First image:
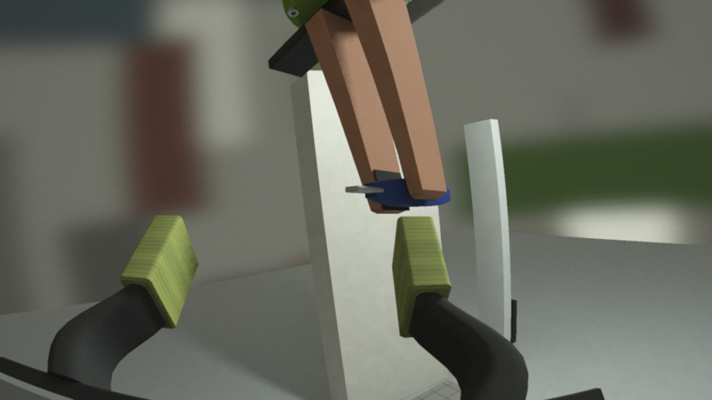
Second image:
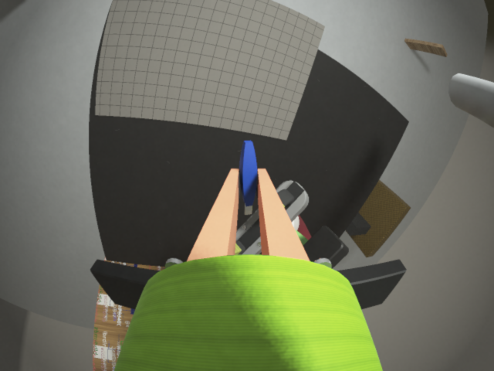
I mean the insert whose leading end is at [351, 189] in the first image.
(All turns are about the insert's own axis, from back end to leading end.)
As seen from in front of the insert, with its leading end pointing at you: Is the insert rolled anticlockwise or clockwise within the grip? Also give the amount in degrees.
16 degrees clockwise
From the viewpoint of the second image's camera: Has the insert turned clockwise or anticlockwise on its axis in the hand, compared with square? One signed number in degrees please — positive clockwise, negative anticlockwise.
-16
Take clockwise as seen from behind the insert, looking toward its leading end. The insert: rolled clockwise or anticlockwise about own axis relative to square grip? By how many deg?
16 degrees anticlockwise
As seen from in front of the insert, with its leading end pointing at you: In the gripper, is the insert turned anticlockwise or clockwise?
clockwise
